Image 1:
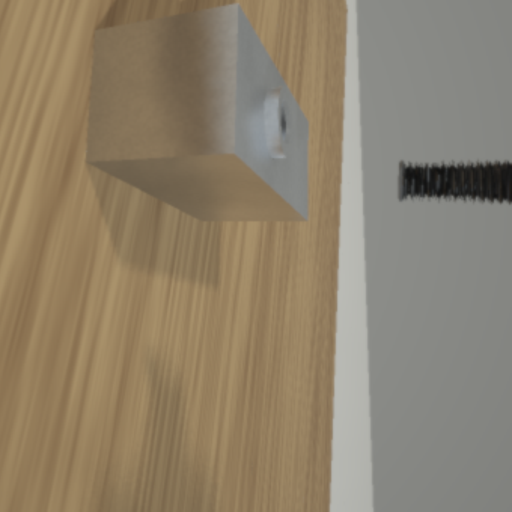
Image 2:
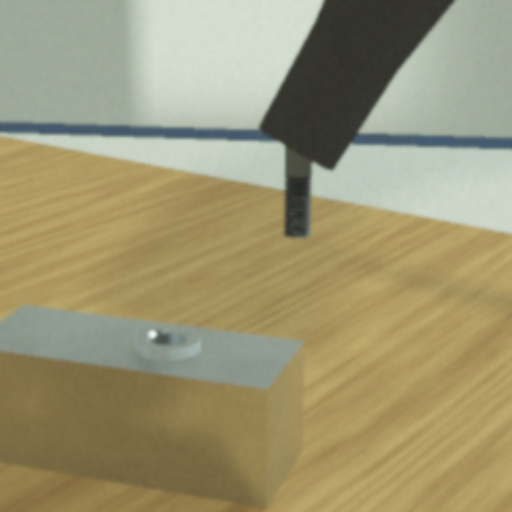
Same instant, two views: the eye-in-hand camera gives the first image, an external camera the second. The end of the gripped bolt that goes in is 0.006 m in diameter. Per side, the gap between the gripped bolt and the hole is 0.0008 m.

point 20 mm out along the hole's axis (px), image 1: [407, 112]
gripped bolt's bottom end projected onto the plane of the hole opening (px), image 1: [255, 185]

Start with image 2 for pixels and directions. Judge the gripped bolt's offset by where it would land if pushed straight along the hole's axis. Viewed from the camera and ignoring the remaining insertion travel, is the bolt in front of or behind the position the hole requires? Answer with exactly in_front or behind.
behind
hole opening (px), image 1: [285, 122]
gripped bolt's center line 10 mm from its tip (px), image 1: [488, 181]
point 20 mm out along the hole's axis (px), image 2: [166, 245]

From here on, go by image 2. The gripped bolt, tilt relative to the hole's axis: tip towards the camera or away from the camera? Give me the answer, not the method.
towards
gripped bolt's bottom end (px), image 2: [297, 235]
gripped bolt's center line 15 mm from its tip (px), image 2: [298, 165]
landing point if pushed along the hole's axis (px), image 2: [295, 321]
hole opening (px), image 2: [168, 337]
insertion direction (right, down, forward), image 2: [-0.01, 0.94, 0.33]
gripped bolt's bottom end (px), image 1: [399, 181]

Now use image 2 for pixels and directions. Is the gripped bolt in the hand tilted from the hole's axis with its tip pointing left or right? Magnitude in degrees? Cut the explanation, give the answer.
0°
